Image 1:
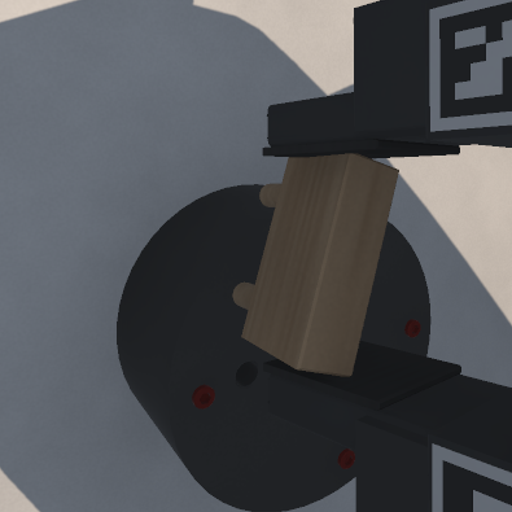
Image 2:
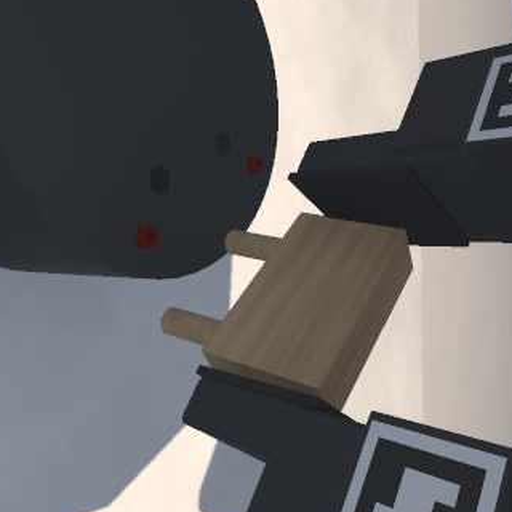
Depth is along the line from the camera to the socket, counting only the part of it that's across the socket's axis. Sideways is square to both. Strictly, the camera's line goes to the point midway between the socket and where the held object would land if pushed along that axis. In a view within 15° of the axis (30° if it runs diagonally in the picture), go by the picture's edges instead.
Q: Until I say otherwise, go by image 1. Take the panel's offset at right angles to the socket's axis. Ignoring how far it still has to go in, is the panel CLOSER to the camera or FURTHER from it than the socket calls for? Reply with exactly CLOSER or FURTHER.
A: CLOSER

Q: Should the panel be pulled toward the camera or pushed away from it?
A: pushed

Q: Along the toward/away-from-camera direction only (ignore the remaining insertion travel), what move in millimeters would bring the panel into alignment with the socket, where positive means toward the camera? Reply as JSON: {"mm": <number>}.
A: {"mm": -18.9}

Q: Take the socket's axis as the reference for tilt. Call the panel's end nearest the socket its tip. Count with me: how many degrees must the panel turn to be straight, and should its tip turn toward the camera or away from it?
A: 7 degrees, toward the camera.

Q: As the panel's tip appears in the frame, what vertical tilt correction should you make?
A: Tip tilted up

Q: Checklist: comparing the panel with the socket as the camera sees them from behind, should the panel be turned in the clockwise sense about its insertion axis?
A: Yes

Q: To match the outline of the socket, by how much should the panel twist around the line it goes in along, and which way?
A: Clockwise, 16°.

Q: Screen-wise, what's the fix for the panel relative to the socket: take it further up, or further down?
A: Take it further down on the screen.

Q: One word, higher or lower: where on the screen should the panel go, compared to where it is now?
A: lower

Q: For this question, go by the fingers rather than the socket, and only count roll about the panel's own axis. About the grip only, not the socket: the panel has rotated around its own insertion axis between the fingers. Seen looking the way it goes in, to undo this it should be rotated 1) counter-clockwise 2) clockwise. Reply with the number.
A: 1
